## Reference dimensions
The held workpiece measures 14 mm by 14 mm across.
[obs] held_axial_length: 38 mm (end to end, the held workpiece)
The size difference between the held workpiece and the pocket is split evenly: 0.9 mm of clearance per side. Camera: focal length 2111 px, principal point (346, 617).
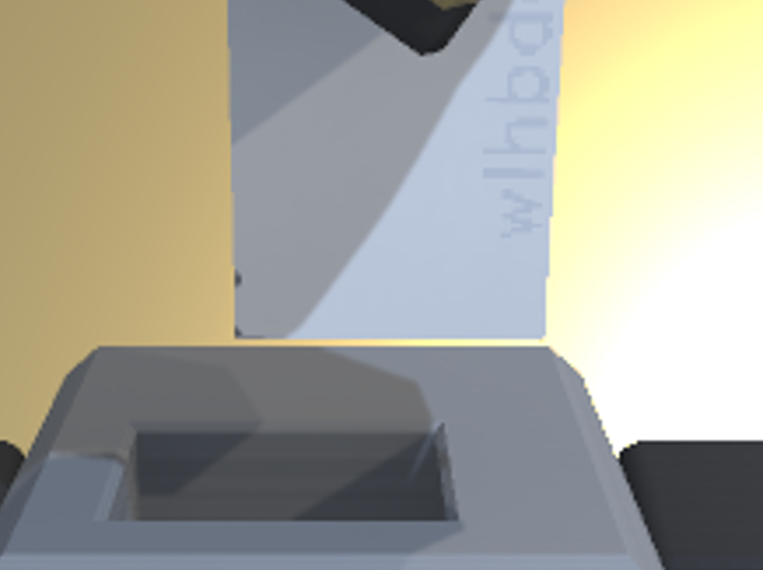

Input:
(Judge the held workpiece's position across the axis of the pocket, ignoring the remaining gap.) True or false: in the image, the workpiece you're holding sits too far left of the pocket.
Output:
False
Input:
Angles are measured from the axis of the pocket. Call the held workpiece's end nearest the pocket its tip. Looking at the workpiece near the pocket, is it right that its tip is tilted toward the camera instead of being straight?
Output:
No
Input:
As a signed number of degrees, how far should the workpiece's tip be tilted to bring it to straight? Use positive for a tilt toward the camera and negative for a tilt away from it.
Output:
+10°
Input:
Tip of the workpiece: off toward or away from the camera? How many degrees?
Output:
Away, 10°
